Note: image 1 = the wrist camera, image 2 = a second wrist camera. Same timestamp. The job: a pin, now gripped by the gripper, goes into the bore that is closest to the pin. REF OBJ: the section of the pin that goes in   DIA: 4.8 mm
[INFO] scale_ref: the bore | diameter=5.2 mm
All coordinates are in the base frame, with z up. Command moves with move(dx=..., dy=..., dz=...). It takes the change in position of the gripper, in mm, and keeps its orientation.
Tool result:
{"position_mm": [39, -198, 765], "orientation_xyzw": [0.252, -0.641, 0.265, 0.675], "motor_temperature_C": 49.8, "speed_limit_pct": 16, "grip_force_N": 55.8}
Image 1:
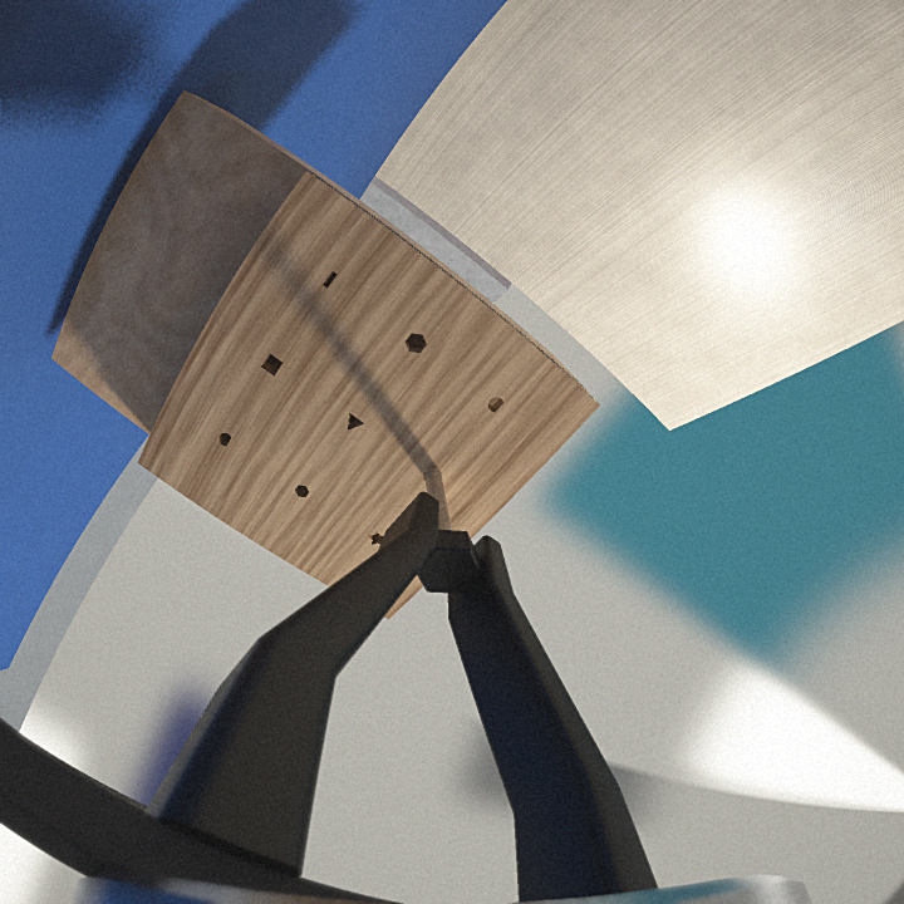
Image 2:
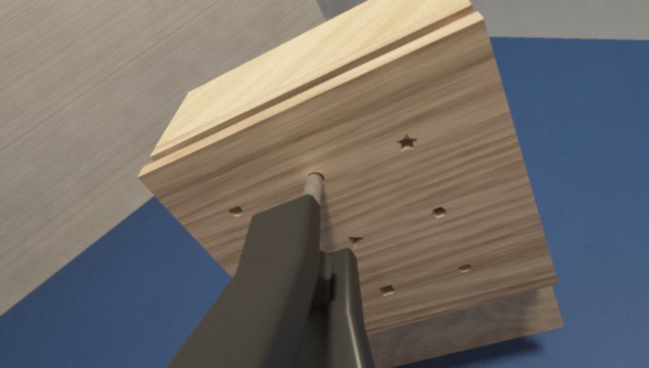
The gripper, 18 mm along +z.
move(dx=0, dy=0, dz=18)
